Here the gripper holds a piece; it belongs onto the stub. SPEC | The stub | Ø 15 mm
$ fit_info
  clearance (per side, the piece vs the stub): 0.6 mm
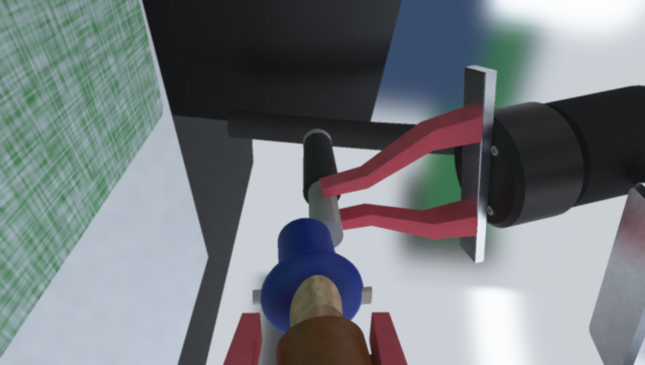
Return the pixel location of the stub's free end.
(326, 235)

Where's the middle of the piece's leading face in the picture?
(304, 240)

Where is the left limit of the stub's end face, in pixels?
(309, 236)

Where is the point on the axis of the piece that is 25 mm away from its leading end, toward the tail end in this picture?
(310, 279)

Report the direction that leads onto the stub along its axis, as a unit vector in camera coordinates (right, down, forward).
[-0.06, -0.42, 0.91]

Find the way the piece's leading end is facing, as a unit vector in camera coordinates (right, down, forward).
[-0.15, -0.42, 0.90]

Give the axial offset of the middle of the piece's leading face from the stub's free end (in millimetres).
2.5

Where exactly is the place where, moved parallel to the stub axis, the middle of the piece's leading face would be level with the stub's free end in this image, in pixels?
(304, 236)

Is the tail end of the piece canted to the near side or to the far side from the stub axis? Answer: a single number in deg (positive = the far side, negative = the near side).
0

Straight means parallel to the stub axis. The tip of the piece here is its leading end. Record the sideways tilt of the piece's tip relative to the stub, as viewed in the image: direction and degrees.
Left, 5°

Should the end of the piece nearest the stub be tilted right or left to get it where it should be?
right
